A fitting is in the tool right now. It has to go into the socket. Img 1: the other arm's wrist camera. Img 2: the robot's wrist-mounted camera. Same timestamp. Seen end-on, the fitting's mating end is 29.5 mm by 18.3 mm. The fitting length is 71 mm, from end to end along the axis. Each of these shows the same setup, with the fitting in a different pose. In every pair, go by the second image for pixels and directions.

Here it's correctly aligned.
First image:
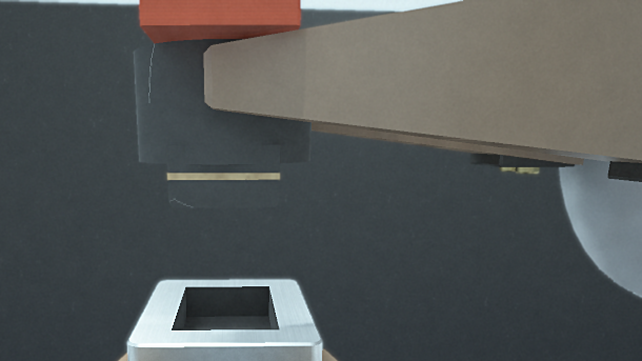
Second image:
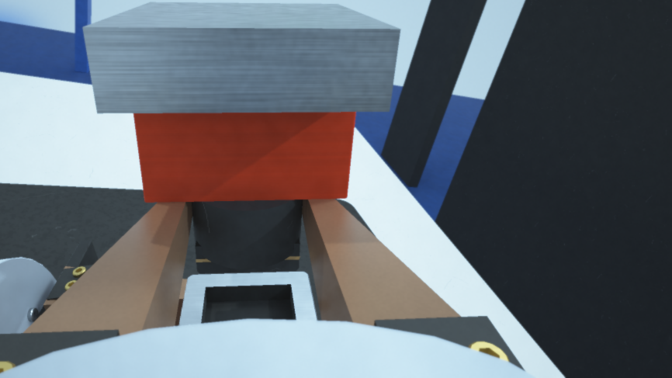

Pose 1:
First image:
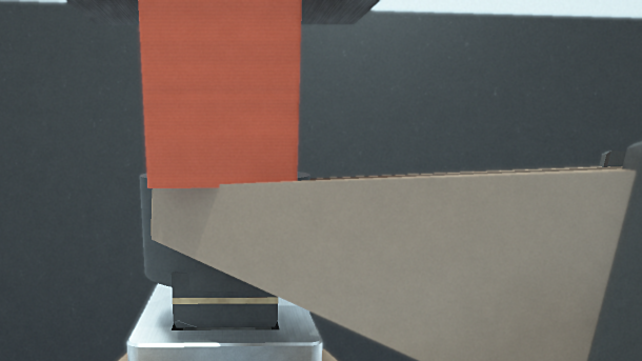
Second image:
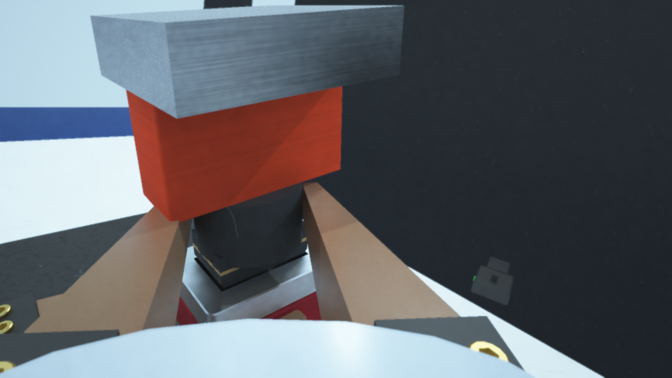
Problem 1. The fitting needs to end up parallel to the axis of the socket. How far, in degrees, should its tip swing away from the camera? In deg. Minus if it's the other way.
0
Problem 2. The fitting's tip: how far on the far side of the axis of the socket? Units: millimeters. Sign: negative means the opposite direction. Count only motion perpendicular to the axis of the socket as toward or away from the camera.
0.0
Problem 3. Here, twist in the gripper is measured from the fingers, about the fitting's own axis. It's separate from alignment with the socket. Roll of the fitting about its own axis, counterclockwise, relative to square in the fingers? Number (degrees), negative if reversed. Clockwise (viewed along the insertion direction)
+30
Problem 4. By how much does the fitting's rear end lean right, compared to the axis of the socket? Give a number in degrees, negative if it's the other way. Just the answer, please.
-1

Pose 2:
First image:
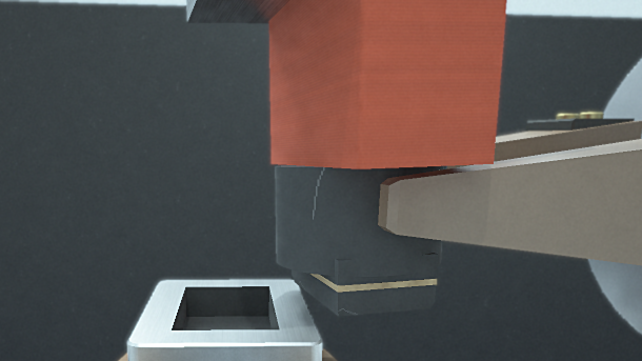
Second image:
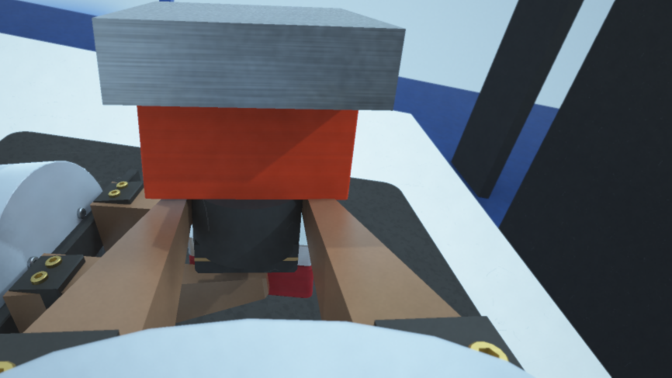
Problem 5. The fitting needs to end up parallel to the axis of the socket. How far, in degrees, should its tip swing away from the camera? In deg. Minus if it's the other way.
+1
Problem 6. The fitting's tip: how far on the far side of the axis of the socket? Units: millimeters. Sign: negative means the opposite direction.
-25.7
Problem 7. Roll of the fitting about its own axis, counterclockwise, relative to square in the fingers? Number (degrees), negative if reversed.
0
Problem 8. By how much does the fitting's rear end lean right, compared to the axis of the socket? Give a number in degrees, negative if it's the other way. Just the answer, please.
+2

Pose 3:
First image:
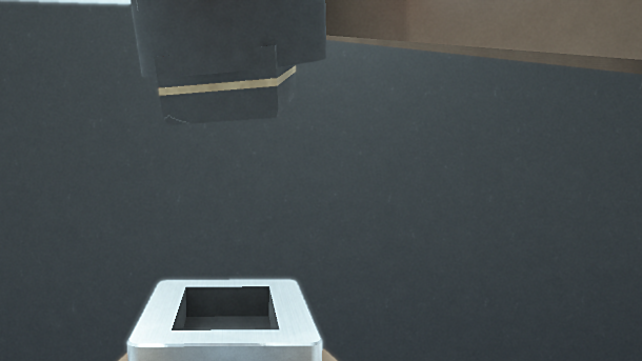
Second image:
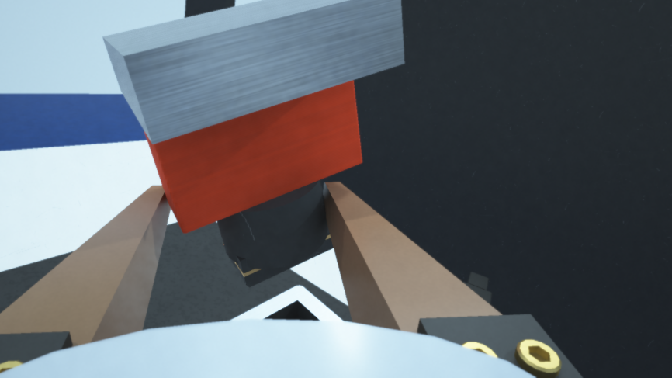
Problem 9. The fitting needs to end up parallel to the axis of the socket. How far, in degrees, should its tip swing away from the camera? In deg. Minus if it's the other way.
-1
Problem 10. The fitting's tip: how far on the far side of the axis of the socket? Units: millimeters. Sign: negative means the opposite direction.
-3.6
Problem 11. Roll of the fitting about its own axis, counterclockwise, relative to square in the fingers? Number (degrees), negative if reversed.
+21
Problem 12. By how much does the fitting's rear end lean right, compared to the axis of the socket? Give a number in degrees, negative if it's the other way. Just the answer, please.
-10

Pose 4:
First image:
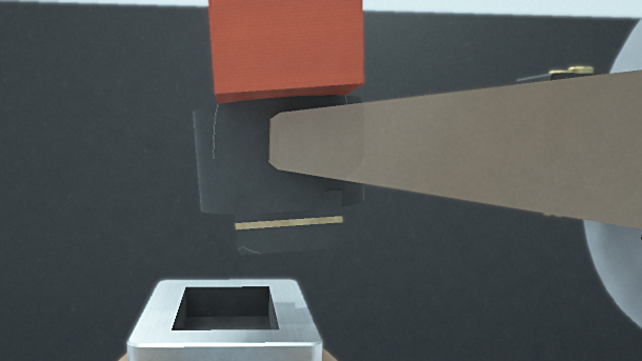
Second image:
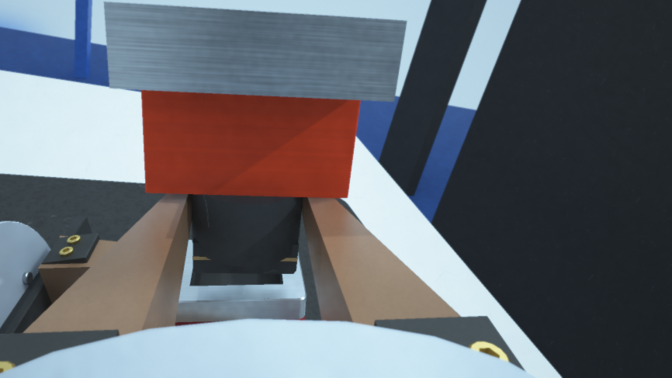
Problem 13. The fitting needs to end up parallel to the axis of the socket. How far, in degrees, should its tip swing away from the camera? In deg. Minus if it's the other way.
+4
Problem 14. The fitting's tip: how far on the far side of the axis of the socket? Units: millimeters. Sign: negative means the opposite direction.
-11.4
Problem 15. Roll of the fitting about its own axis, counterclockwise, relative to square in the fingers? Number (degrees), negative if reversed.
0
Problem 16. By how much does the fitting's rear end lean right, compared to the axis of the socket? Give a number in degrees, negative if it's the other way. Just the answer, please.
+2

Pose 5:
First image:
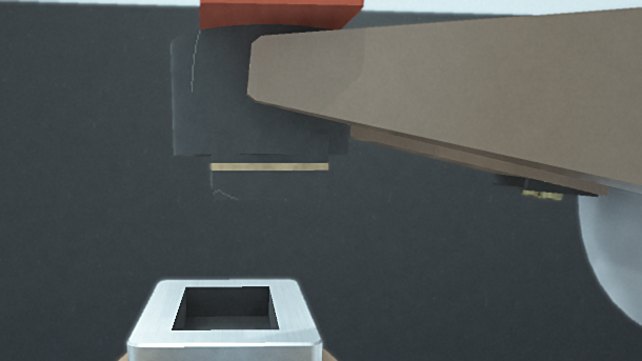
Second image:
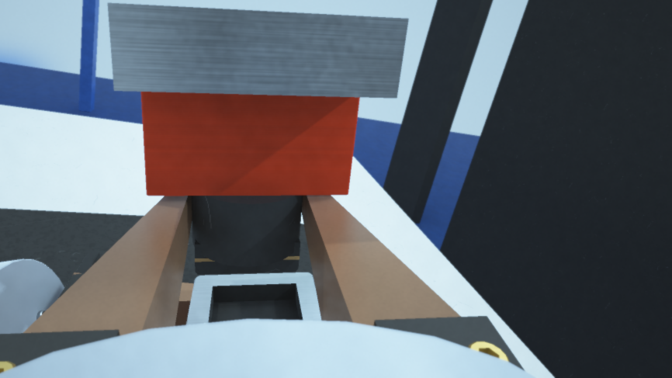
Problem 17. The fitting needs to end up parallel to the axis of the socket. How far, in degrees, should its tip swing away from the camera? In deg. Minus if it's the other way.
0
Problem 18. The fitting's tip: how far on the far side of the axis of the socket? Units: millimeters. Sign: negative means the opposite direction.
-6.6
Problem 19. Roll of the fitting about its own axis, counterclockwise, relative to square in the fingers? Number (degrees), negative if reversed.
+3
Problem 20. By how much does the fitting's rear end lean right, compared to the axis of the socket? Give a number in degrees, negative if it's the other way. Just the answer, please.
+2
